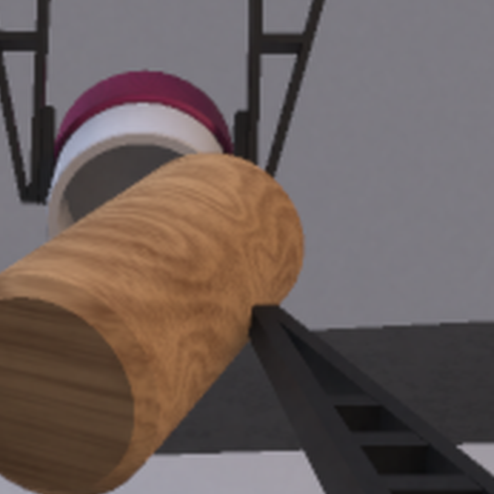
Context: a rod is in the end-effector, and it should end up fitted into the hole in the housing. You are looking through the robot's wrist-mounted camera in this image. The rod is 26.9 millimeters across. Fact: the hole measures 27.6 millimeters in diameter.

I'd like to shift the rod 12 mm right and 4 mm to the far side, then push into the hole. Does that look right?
No. That move goes the wrong way. Tilt the rod's rear end 20 deg right and 3 deg to the far side, pivoting on its leading end. Move the rod 12 mm left and 4 mm to the far side. Then slide it straight in.
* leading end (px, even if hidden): [217, 235]
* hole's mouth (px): [139, 222]
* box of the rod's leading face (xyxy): [146, 162, 293, 306]
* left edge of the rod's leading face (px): [146, 231]
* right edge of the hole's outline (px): [223, 219]
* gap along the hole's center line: 18 mm
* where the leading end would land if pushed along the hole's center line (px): [212, 198]
